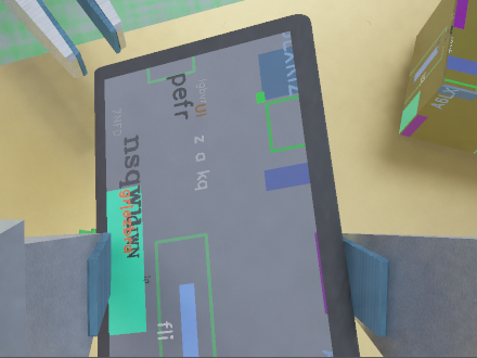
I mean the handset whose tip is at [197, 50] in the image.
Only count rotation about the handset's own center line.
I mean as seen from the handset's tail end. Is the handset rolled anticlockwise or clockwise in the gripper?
Anticlockwise
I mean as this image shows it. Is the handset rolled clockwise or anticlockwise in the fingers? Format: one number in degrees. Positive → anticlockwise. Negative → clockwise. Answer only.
22.9
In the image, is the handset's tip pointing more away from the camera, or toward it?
Away
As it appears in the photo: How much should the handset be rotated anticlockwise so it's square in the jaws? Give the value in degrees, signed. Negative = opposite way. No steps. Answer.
-22.9
